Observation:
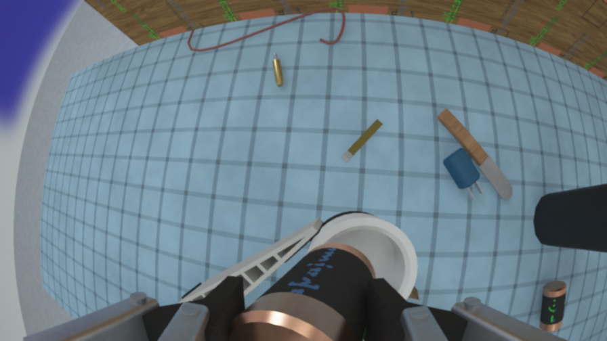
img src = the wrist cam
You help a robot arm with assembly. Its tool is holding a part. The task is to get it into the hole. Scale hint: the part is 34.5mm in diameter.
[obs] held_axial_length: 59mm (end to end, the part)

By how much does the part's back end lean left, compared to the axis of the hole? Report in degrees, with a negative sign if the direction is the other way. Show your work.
Leading end at (337, 277)
30 mm back along its center line: (316, 313)
If it were straight, that would be at (341, 308)
The difference has a component of 26.6 px left
At about 3.02 px/mm, that's 26.6 / 3.02 = 8.8 mm
Its back end leans asin(8.8 / 30) = 17° that way, so its leading end points right
Answer: 17
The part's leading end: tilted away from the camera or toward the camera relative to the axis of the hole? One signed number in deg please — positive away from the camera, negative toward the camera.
0
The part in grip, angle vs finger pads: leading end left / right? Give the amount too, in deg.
Right, 20°
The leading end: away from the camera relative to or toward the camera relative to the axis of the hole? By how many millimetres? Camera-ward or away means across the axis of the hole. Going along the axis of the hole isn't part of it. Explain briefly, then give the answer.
Leading end at (337, 277), hole at (362, 275)
Gap along the axis ≈ 5.2 mm
Pushed straight in, it lands at (336, 274)
Its miss has a component of 8.9 px toward the camera
Scale that way ≈ 1.97 px/mm
Offset = 8.9 / 1.97 = 4.5 mm
Answer: Toward, 4.5 mm
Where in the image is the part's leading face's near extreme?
(327, 246)
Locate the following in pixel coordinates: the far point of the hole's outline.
(373, 312)
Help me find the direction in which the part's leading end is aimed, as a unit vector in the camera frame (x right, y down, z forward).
[0.36, -0.03, 0.93]
